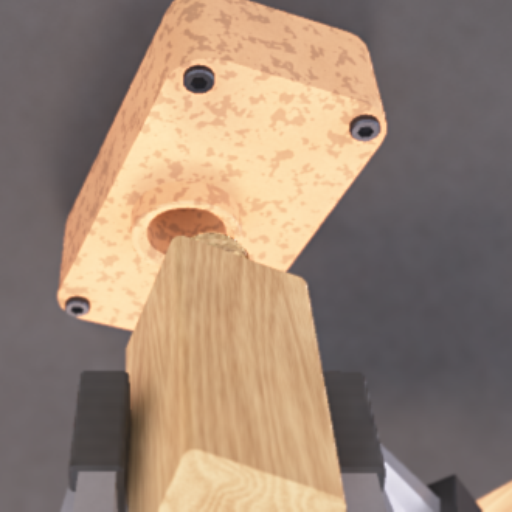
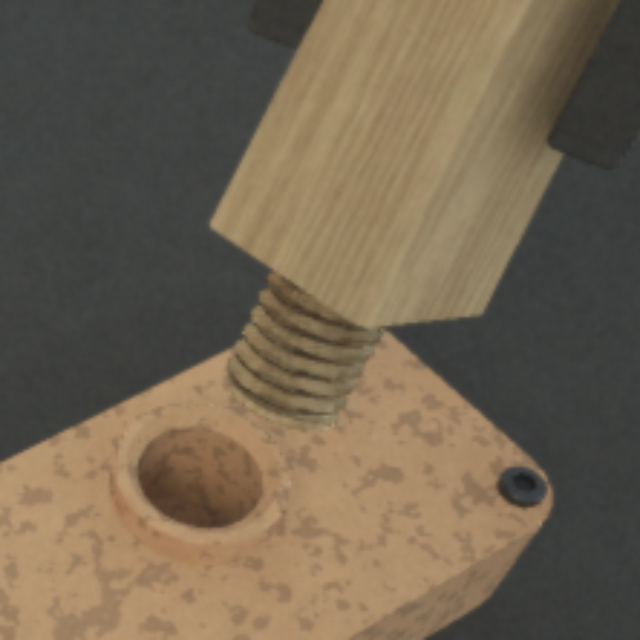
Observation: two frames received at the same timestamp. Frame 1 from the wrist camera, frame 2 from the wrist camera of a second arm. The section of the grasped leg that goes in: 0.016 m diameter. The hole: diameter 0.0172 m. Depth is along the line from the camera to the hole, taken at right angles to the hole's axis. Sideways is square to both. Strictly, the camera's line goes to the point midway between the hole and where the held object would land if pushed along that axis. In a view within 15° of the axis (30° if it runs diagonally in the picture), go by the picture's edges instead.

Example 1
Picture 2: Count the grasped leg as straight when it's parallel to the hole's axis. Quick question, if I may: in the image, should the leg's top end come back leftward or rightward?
It should come back 7° leftward.
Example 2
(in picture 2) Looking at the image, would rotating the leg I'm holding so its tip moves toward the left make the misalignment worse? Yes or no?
Yes
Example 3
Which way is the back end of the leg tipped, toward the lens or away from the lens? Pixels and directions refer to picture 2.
Away from the lens
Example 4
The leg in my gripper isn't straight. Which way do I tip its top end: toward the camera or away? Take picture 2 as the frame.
Toward the camera.
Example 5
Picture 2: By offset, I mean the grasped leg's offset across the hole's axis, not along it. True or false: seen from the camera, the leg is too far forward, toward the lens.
False
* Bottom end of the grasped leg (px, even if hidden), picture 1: [211, 266]
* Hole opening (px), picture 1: [186, 239]
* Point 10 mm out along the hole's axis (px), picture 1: [186, 278]
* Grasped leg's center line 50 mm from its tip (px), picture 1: [225, 425]
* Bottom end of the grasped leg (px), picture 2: [277, 399]
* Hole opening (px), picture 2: [201, 469]
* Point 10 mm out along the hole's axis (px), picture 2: [215, 426]
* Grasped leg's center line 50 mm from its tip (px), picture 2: [465, 29]
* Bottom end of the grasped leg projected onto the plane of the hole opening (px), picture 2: [257, 453]
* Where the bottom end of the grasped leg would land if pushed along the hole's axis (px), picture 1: [209, 218]
